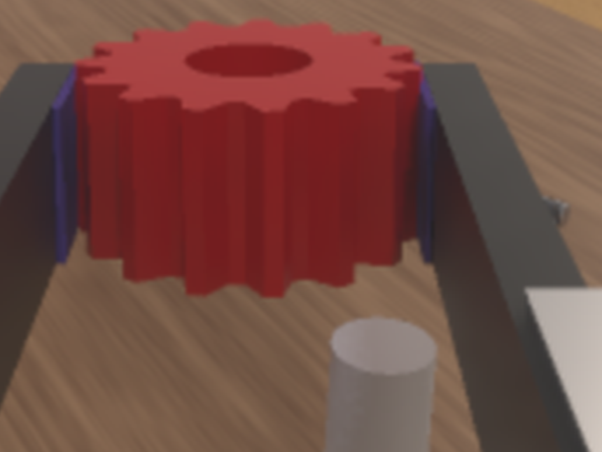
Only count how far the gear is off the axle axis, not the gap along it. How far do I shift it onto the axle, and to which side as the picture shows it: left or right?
16 mm to the right
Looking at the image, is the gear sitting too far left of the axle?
Yes
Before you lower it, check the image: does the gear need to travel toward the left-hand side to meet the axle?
No
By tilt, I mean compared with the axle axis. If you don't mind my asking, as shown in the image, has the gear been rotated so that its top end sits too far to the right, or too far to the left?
Its top end sits 3° too far to the left.
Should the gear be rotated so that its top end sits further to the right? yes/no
yes
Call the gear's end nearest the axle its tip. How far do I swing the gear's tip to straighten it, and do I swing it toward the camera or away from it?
4°, away from the camera
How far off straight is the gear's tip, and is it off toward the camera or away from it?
4°, toward the camera
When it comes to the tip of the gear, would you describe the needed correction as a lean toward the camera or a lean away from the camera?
Away
